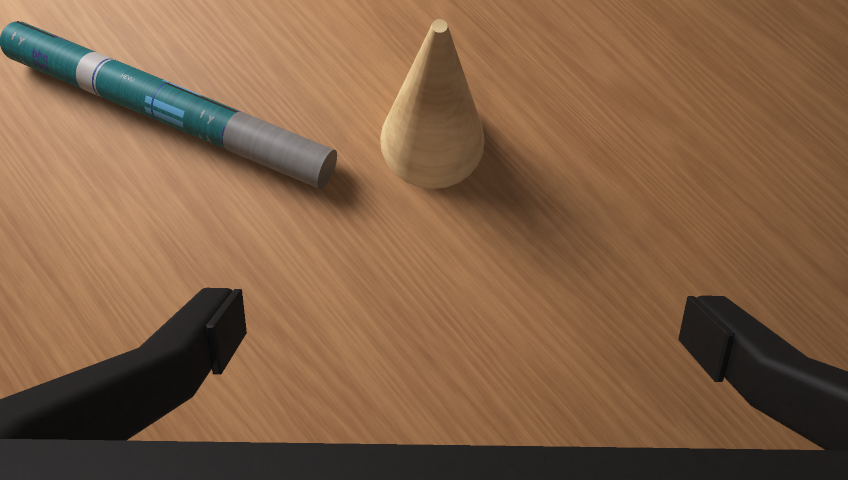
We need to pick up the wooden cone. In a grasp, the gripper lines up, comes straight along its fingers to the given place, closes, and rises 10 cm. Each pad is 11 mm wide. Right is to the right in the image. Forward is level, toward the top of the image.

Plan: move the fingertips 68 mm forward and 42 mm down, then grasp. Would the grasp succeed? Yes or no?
No

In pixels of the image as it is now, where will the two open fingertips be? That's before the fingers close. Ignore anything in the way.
(304, 119) and (594, 124)

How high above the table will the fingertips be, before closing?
39 mm

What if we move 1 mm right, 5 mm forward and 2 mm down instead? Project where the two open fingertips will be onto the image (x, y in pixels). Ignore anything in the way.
(256, 288) and (680, 295)

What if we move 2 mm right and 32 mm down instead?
(288, 325) and (632, 330)

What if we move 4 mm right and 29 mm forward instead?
(274, 185) and (684, 192)
